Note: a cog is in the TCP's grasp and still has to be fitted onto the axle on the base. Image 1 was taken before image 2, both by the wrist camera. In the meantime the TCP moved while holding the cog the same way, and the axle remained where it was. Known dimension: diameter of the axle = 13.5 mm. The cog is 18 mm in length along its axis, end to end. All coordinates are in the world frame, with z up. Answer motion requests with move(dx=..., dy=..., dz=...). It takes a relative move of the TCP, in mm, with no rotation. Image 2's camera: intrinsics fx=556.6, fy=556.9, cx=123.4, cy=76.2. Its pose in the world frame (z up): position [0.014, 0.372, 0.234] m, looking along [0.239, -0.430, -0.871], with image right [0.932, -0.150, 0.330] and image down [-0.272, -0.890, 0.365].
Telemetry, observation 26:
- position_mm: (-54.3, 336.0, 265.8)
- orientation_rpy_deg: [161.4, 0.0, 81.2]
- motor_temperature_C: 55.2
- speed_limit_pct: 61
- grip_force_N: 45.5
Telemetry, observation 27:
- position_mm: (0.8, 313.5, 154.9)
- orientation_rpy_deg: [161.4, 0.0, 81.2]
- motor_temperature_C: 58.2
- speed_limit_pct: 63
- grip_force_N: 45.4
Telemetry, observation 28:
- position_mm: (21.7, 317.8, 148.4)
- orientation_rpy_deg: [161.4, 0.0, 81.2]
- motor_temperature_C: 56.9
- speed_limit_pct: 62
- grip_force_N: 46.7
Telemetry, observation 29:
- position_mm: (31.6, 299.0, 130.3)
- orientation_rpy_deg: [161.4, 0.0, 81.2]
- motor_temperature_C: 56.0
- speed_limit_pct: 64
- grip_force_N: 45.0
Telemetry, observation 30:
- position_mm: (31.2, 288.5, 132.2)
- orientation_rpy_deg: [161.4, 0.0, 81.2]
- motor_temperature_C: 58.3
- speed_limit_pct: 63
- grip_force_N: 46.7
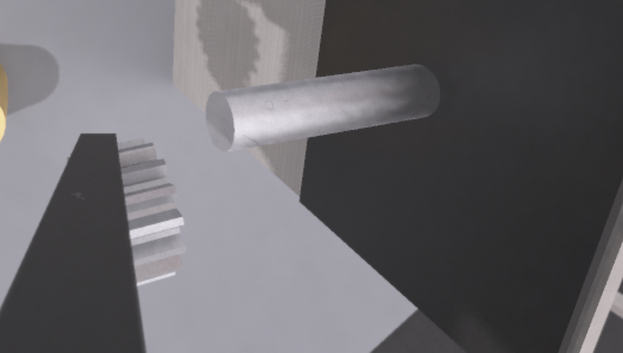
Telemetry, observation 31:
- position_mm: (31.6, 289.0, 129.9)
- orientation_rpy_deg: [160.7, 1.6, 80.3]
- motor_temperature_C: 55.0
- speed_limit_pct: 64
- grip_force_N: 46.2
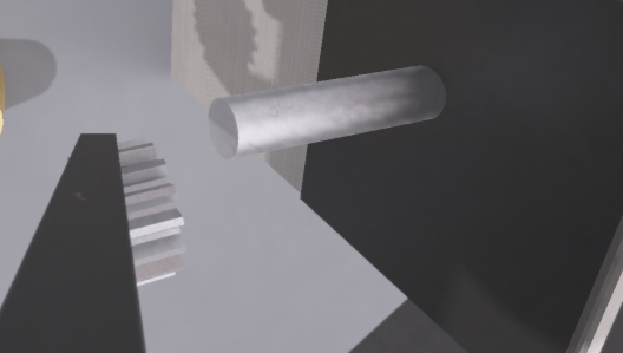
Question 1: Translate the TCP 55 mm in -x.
move(dx=-55.0, dy=0.0, dz=0.0)
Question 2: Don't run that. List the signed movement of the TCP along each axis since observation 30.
(0.4, 0.5, -2.3)
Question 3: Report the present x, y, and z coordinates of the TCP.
(31.6, 289.0, 129.9)
